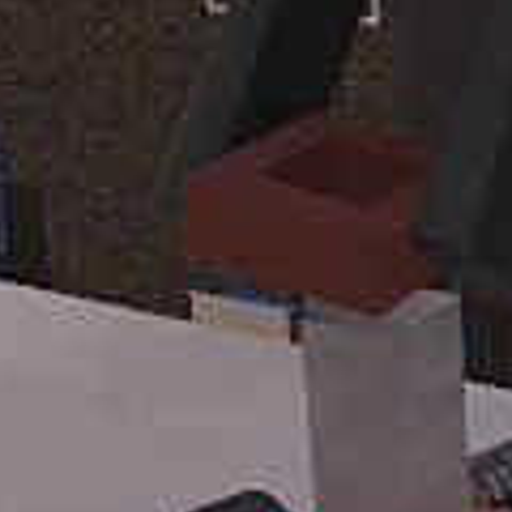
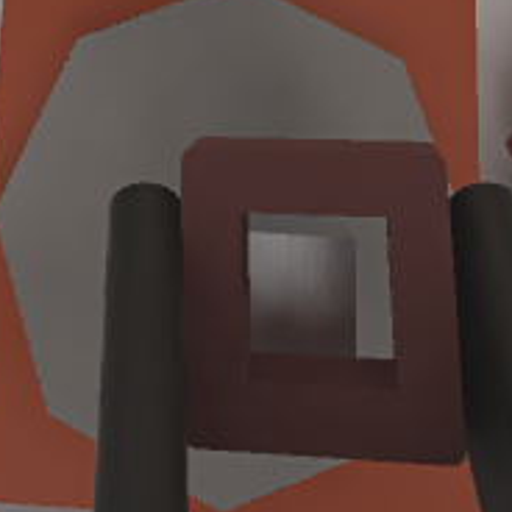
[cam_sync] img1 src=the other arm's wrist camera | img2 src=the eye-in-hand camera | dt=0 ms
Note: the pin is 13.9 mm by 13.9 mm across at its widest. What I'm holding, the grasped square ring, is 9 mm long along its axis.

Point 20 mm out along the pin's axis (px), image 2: (320, 358)
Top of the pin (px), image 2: (296, 301)
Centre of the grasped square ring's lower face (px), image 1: (342, 242)
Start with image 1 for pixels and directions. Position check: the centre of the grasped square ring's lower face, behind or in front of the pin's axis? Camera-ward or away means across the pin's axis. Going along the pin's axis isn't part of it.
In front
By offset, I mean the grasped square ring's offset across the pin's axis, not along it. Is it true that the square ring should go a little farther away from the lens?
Yes
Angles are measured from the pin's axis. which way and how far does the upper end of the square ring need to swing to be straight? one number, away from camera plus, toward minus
+6°
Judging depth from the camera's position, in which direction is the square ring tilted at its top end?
Toward the camera's position
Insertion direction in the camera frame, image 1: [0.05, 0.98, 0.19]
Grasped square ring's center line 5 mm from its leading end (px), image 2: (317, 287)
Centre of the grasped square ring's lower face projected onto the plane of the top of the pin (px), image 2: (307, 253)
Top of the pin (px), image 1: (380, 306)
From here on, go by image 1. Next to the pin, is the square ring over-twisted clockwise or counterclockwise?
counterclockwise
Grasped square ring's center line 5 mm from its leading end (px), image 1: (344, 204)
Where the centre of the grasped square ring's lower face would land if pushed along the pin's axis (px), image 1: (347, 320)
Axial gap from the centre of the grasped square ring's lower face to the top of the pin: 9.8 mm
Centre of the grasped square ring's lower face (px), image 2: (318, 275)
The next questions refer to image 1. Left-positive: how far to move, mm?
-4.0 mm
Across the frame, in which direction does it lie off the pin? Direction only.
left
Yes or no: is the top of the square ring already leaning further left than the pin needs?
no
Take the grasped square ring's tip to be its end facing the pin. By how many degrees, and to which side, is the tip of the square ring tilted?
7° to the left
